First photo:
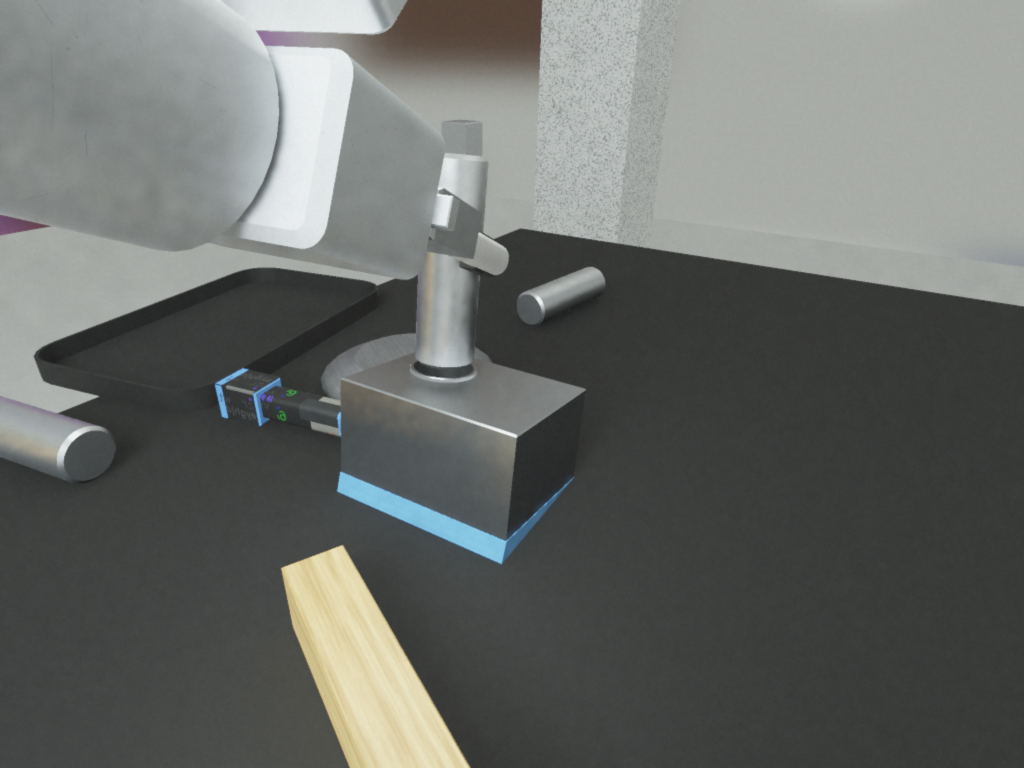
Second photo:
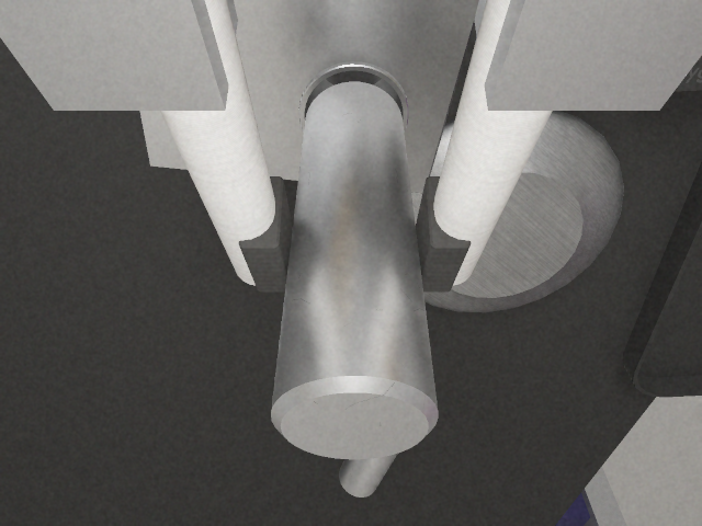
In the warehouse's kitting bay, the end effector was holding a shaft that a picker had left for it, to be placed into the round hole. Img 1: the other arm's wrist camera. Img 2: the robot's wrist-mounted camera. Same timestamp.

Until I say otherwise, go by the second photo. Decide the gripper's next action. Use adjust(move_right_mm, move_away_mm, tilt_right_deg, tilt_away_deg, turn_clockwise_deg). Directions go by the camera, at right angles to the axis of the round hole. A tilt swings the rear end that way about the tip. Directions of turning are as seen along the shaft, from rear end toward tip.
adjust(0.0, -0.2, 0, 0, 0)
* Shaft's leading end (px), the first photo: (444, 360)
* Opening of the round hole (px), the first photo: (443, 366)
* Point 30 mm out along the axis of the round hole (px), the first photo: (446, 312)
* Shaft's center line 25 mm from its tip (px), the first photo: (446, 315)
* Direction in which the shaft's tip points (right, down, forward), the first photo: [-0.09, 0.93, 0.35]
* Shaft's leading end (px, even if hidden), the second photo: (353, 124)
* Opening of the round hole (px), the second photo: (353, 117)
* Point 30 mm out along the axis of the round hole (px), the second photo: (354, 173)
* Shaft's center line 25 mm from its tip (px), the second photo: (353, 170)
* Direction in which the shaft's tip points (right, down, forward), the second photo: [0.00, -0.73, 0.68]
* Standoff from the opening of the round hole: 3.5 mm
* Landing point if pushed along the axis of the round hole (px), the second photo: (353, 118)
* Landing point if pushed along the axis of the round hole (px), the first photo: (444, 366)
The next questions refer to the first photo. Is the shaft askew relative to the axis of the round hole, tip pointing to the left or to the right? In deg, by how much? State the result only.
0.1° left
